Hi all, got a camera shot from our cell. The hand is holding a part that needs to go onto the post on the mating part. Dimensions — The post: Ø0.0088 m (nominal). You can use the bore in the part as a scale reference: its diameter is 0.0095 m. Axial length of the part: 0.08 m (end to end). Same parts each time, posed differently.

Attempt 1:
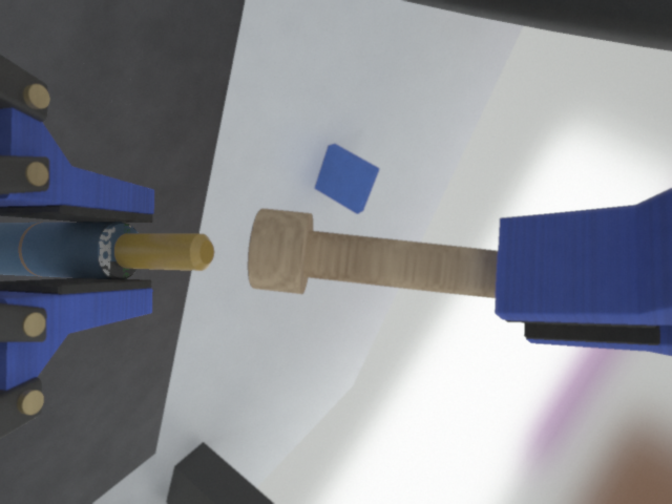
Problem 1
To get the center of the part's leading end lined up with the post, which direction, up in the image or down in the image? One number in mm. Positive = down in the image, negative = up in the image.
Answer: +1.1

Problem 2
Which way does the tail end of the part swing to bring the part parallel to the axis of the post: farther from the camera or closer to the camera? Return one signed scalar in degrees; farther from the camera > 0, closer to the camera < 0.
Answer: -19

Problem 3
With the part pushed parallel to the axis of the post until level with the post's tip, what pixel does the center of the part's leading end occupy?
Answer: [215, 247]

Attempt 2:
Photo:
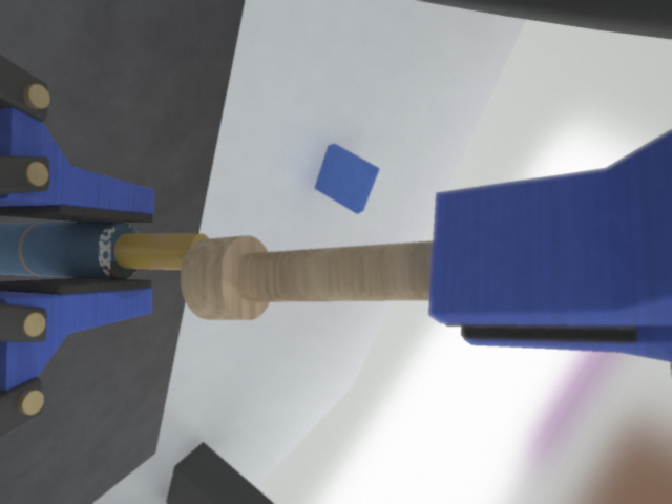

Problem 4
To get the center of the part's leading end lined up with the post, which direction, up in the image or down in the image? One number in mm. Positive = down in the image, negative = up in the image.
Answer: -6.3

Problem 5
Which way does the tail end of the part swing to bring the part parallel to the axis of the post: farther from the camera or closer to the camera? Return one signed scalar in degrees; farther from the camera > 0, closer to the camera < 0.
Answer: +6

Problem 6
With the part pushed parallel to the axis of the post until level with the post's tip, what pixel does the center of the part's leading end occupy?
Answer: [204, 279]
